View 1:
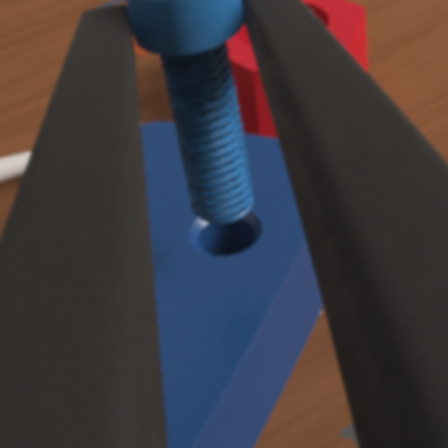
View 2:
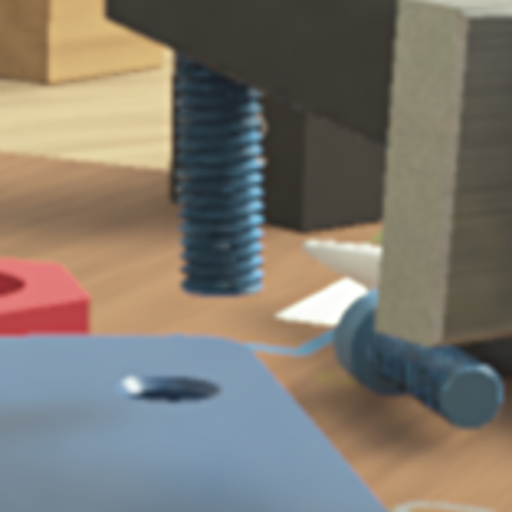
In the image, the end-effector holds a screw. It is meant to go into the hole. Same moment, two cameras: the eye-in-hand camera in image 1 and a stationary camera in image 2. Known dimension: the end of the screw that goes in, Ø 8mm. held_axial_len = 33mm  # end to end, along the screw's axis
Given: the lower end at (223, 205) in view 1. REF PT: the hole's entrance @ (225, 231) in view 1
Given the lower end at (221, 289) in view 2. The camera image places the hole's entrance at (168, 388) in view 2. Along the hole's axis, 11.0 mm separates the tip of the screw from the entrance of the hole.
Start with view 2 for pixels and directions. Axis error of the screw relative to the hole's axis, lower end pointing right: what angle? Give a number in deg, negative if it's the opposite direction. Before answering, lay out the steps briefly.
Lower end at (221, 289)
10 mm back along its center line: (219, 181)
If it were straight, that would be at (224, 181)
The difference has a component of 4.9 px left
At about 10.92 px/mm, that's 4.9 / 10.92 = 0.4 mm
Its back end leans asin(0.4 / 10) = 2° that way, so its lower end points right
Final answer: 2
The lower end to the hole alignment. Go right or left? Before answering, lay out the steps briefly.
Lower end at (221, 289), hole at (168, 388)
Gap along the axis ≈ 11.0 mm
Pushed straight in, it lands at (218, 404)
Its miss has a component of 50.8 px right
Scale that way ≈ 10.58 px/mm
Offset = 50.8 / 10.58 = 4.8 mm
Final answer: Left
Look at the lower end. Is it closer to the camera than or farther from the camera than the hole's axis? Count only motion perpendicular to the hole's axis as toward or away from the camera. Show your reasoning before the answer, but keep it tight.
View 2: lower end at (221, 289), hole at (168, 388)
View 1: lower end at (223, 205), hole at (225, 231)
Let g be the gap along the axis, d the offset away from view 2's camera, and s the offset to the right in view 2
s ≈ 4.8 mm
In view 2 it looks 9.3 mm out along the axis: 0.97 g + 0.24 d = 9.3
In view 1 it looks 0.1 mm across the axis (right is positive): 0.64 d + 0.77 s = 0.1
Solving: g = 11.0 mm, d = -5.6 mm
Final answer: Closer
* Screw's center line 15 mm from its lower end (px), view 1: (204, 105)
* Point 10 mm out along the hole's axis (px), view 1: (218, 176)
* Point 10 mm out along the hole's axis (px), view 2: (170, 285)
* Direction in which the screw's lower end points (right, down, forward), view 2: [-0.01, 0.95, 0.31]
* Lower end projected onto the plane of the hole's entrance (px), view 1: (231, 266)
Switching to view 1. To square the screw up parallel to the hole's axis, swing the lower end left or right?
Left
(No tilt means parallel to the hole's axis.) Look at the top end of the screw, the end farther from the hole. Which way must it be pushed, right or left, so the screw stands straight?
Right
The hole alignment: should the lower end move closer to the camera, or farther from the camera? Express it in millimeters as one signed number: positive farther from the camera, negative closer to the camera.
7.4
